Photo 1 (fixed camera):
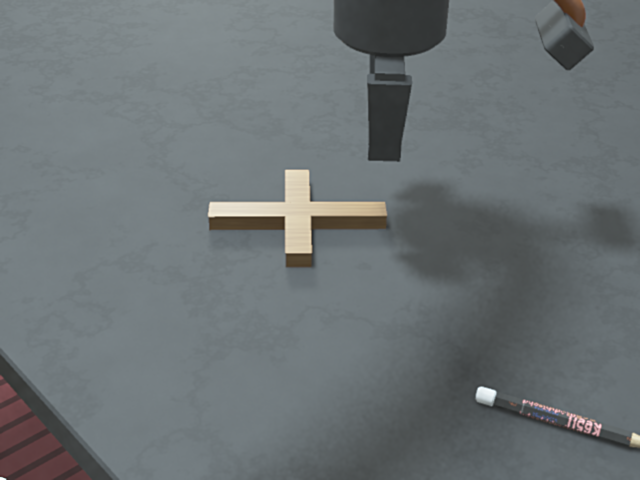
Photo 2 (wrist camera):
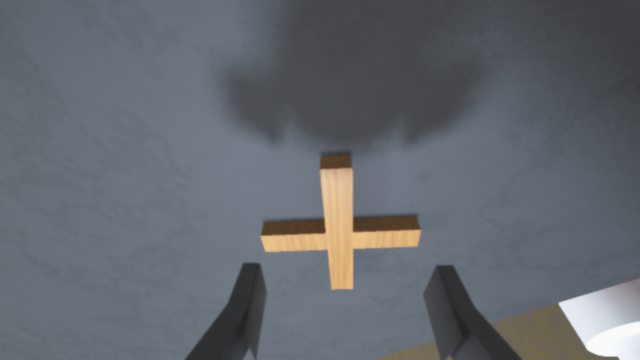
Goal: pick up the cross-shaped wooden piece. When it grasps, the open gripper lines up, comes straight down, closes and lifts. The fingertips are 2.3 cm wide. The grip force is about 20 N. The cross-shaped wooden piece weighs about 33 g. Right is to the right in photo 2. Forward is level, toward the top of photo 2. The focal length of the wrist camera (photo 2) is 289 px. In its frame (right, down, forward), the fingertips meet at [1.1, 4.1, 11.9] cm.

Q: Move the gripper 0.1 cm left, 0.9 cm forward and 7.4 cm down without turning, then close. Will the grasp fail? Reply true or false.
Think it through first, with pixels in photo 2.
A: Open fingertips: [281, 156] and [396, 157]
Their height above the table: 0.6 cm
Way in: clear.
The fingers overlap it by 0.7 cm from their tips.
Width at the pads: 1.8 cm
Once gripped, the pads press on it head-on.
Weight: about 33 g
Center of mass: [339, 234], 6.5 cm horizontally from the middle of where it's gripped
The pads can hold that.
Answer: false

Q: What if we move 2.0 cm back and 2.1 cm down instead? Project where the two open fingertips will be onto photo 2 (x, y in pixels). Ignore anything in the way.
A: [275, 263] and [408, 264]

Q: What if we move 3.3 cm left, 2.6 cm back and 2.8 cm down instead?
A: [218, 256] and [342, 258]

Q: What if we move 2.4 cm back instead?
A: [270, 305] and [416, 307]

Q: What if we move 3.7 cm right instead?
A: [354, 279] and [520, 281]

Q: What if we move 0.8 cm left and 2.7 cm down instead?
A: [256, 228] and [396, 230]

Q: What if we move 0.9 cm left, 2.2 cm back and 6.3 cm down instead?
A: [270, 206] and [378, 207]

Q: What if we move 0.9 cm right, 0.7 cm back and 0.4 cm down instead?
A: [288, 279] and [443, 281]

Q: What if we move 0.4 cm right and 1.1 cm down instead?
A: [278, 256] and [432, 257]
